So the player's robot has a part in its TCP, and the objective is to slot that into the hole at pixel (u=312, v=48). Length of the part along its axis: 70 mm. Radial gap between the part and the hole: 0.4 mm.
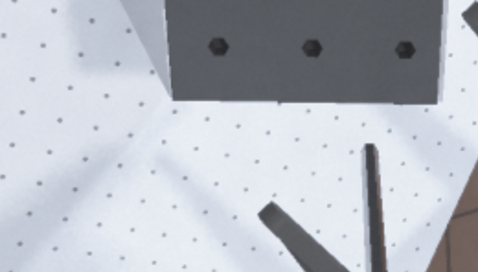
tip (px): (369, 149)
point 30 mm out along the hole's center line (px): (303, 109)
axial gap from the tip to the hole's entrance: 8.8 mm
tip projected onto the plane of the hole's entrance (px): (369, 131)
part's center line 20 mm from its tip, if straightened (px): (370, 198)
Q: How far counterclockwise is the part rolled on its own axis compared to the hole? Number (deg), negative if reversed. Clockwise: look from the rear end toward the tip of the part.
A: 1
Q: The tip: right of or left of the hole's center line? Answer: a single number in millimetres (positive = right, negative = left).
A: 12.9
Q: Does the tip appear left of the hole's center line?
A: no
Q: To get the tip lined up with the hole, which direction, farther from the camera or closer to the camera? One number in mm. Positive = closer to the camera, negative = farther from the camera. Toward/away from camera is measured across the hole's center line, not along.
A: 18.3
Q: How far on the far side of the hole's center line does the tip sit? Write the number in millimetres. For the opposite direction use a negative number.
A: 18.3
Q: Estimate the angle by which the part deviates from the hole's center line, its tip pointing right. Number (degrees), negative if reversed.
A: -1
